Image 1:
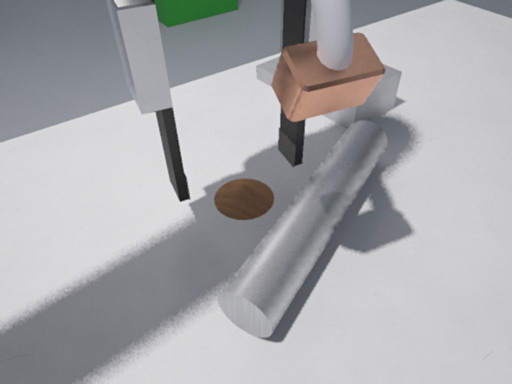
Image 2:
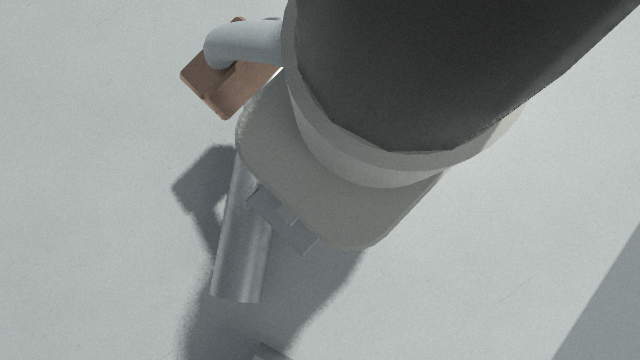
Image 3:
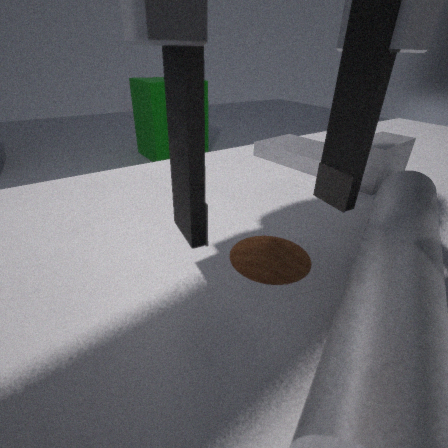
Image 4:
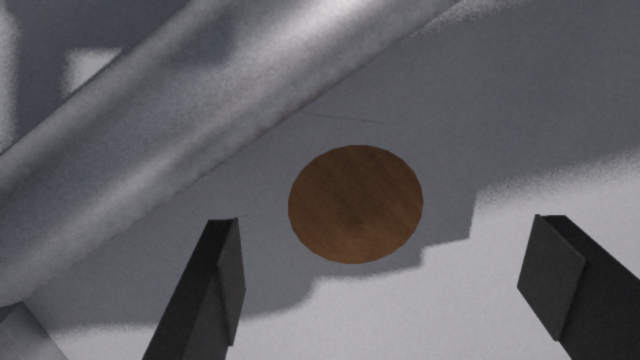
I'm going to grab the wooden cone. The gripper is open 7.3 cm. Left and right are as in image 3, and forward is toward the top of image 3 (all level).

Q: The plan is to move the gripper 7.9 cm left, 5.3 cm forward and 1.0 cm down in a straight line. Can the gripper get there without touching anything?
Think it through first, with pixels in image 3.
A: Path of the gripper's tip: [269, 216] to [136, 187]
Height above the table: 2.7 cm to 1.7 cm
Nothing is in the way.
Answer: Yes
